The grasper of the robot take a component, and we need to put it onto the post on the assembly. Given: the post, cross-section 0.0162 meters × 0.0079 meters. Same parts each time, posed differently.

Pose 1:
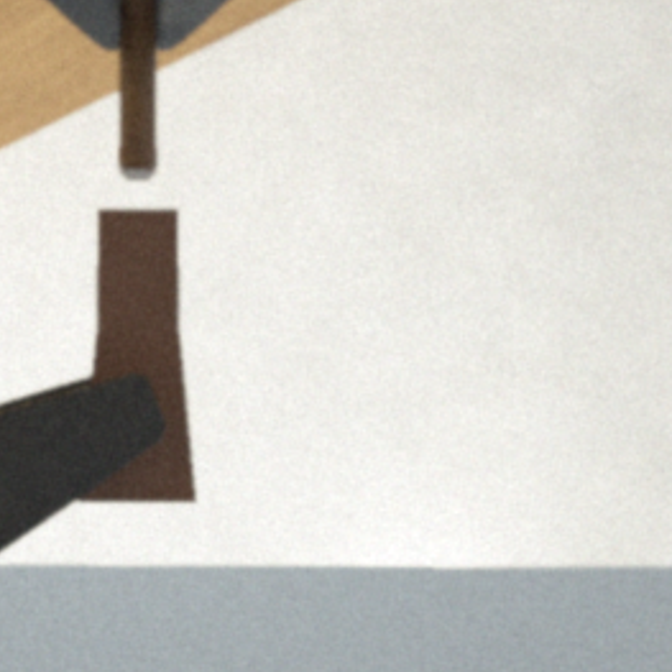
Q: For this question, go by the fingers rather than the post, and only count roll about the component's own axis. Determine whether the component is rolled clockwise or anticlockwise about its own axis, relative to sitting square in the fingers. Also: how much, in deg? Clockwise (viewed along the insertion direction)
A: 0°
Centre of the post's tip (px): (137, 176)

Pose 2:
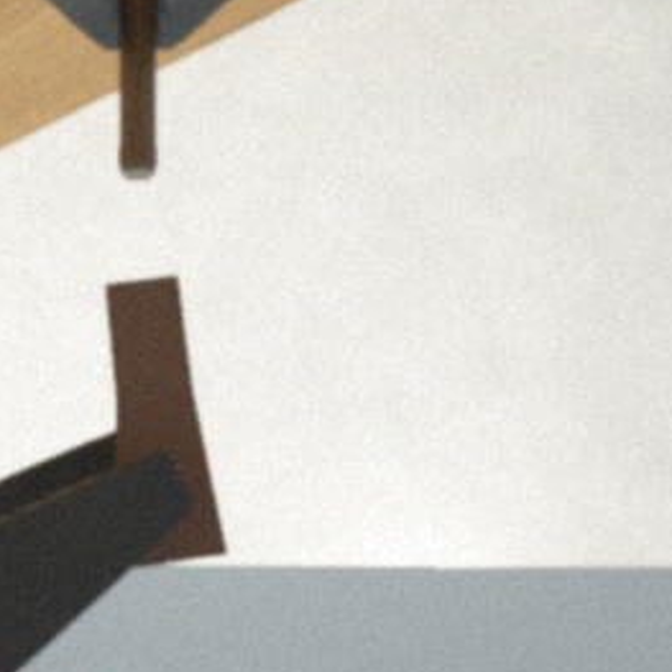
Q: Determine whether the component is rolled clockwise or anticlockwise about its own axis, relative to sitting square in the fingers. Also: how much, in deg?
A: 0°
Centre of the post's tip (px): (137, 176)

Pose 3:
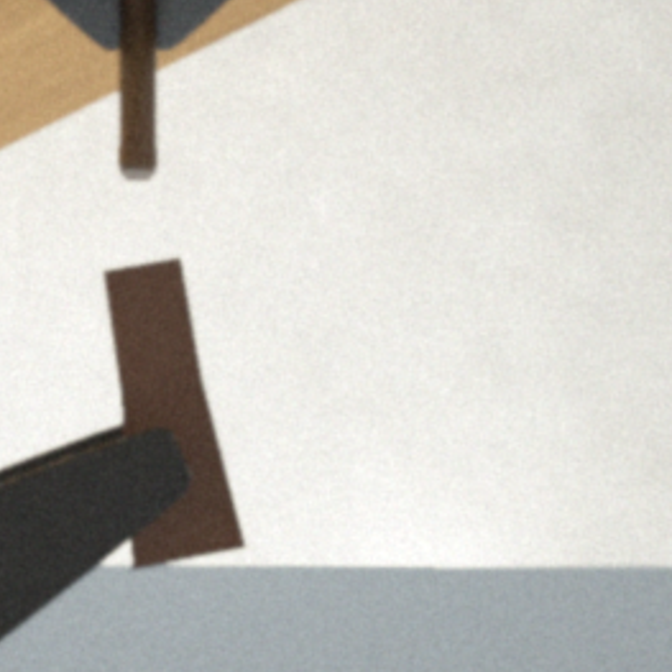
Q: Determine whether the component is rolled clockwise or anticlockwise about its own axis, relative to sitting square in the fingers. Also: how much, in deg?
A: Clockwise, 7°
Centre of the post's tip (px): (137, 176)

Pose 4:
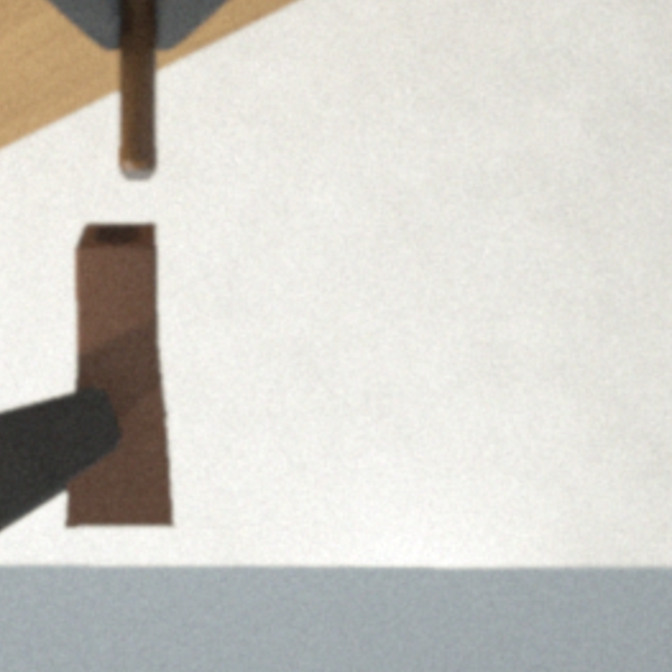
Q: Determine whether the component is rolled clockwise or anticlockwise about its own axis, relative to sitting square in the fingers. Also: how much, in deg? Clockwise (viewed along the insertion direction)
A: Clockwise, 16°
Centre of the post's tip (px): (137, 176)

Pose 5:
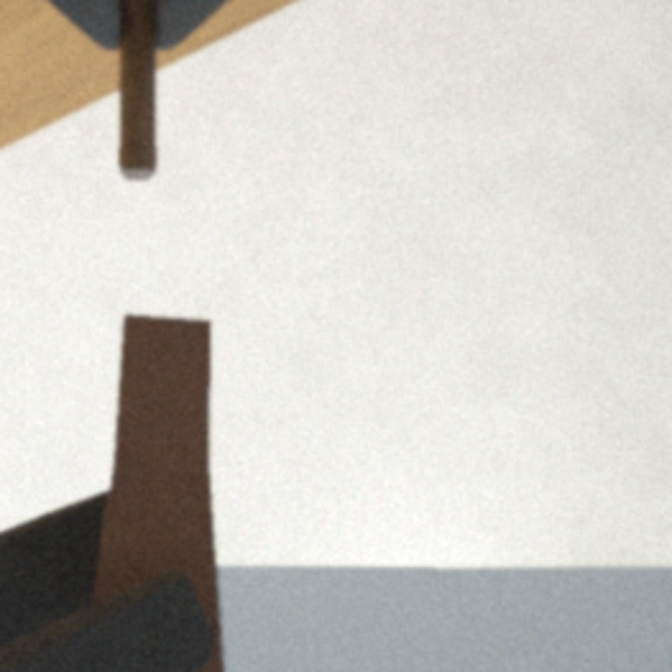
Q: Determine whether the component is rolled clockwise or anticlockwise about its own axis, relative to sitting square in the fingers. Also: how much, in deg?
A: Anticlockwise, 8°
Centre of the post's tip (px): (137, 176)

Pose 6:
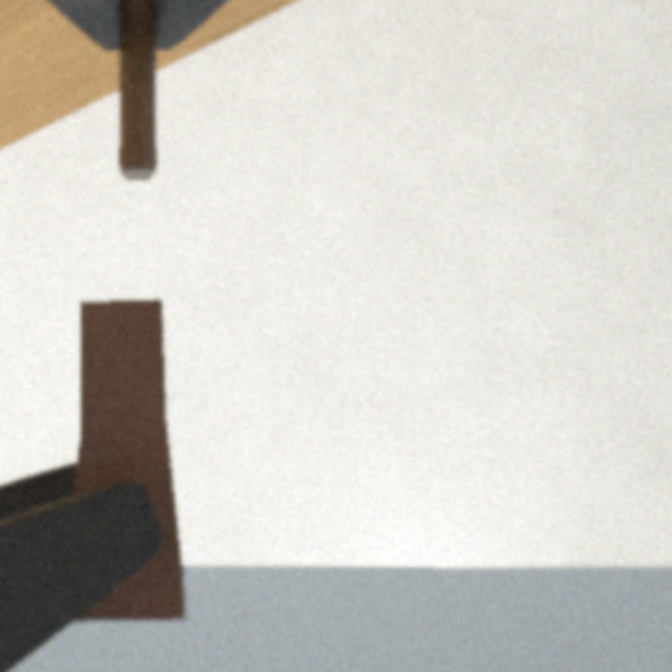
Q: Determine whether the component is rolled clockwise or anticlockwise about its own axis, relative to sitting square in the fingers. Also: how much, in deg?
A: Anticlockwise, 8°
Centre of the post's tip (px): (137, 176)

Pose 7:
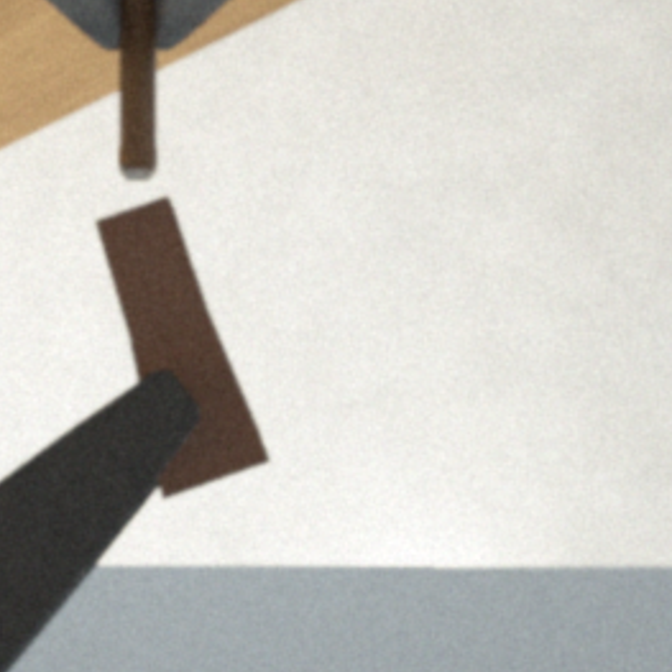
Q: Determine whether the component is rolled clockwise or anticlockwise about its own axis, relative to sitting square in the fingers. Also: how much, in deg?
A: Clockwise, 13°
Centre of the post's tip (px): (137, 176)

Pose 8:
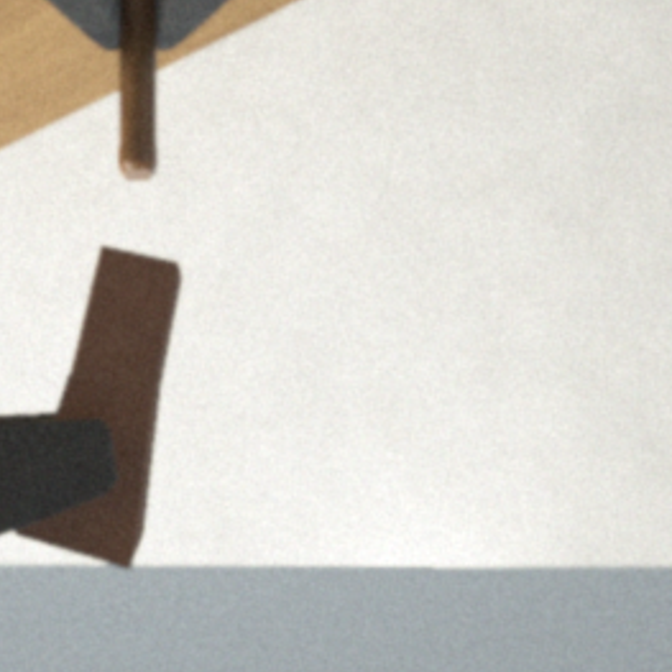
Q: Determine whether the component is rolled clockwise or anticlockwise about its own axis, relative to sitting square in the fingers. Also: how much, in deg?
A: 0°
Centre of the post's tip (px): (137, 176)
